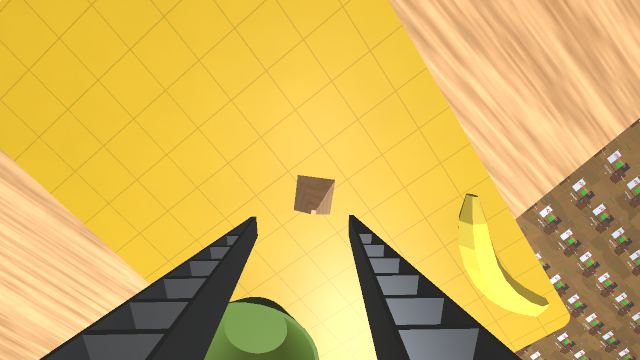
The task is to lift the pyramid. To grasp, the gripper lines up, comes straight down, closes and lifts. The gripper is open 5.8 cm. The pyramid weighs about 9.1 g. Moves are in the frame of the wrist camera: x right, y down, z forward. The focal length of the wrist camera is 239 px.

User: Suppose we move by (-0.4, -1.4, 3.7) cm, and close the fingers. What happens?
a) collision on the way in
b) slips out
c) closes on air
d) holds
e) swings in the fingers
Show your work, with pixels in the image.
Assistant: Open fingertips: (263, 200) and (337, 199)
Their height above the table: 2.1 cm
Way in: clear.
The fingers overlap it by 1.8 cm from their tips.
Width at the pads: 1.7 cm
Once gripped, the pads press on it about 20° from head-on.
Weight: about 9.1 g
Center of mass: (314, 199), 0.3 cm horizontally from the middle of where it's gripped
The pads can hold that.
Answer: d

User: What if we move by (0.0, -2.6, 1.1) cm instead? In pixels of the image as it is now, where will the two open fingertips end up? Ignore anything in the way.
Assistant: (261, 184) and (346, 183)

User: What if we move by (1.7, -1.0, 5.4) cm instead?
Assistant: (293, 202) and (361, 201)

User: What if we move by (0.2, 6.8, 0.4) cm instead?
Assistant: (262, 330) and (351, 328)

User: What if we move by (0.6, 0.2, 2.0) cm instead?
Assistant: (272, 224) and (353, 223)

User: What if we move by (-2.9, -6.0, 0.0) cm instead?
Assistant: (212, 131) and (303, 130)

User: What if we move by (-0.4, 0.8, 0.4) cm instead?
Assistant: (252, 237) and (341, 235)
